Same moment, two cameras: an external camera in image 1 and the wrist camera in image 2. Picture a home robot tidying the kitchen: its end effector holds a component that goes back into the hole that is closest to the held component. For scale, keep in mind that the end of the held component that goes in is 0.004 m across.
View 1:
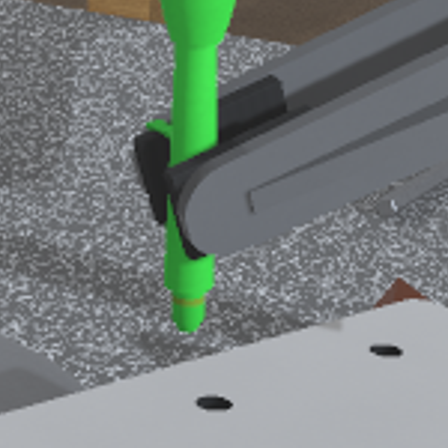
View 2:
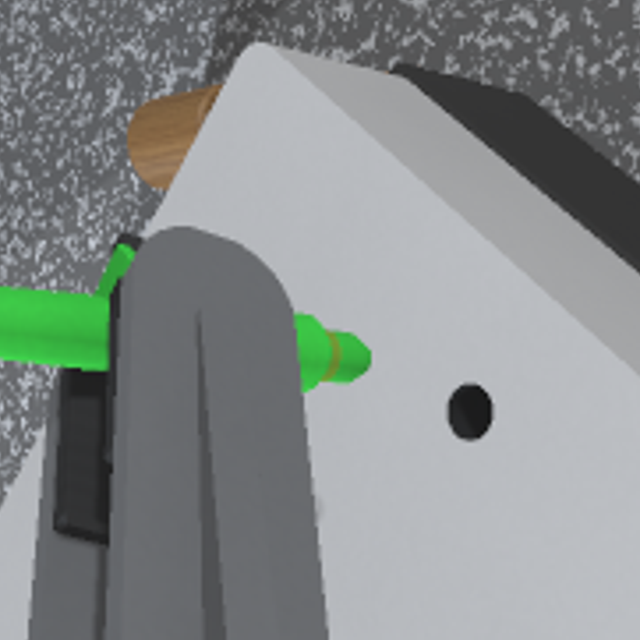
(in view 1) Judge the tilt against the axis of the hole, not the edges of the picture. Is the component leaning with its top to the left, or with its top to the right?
Top to the left
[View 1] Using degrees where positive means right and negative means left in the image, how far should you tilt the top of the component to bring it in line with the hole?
2°
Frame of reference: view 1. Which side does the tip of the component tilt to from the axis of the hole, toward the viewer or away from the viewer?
Away
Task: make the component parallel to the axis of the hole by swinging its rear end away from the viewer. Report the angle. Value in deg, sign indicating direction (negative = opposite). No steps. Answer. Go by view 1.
6
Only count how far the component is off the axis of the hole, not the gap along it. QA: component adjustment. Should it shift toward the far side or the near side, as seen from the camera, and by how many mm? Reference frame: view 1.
Far side, 2.0 mm
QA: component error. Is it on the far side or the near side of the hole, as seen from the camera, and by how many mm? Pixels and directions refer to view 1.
Near side, 2.0 mm
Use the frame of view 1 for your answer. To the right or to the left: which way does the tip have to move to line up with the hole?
Right
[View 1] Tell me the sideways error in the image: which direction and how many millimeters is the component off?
Left, 4.0 mm
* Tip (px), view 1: [187, 328]
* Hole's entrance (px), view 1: [214, 403]
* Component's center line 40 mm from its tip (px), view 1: [197, 5]
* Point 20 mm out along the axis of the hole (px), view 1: [227, 250]
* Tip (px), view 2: [361, 359]
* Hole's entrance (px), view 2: [469, 412]
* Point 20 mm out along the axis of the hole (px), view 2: [298, 405]
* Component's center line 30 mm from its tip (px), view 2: [29, 325]
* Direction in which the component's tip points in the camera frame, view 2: [0.81, 0.11, 0.57]
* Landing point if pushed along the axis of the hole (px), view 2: [445, 365]
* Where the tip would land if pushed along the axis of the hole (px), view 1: [181, 407]
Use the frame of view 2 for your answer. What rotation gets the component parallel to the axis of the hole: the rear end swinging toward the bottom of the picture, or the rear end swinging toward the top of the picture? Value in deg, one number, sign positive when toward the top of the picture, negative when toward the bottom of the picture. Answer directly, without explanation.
-1
